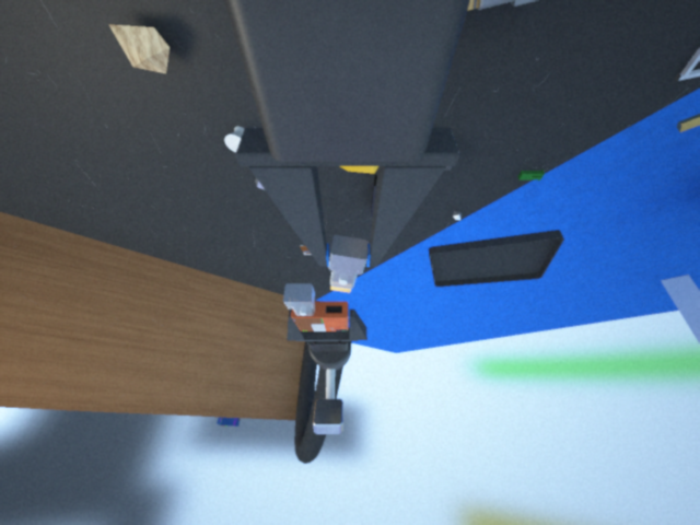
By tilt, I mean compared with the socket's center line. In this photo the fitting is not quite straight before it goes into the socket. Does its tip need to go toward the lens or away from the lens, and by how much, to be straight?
Away from the lens, 4°
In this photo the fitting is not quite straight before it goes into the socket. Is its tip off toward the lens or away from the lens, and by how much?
Toward the lens, 4°
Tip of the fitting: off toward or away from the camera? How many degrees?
Toward, 4°
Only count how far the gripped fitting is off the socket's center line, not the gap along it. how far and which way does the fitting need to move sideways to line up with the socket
8.4 mm left
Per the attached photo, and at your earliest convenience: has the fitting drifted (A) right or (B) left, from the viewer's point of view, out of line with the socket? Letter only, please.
A
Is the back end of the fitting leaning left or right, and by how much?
Right, 9°
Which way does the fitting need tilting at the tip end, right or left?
Right
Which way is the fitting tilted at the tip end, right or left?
Left
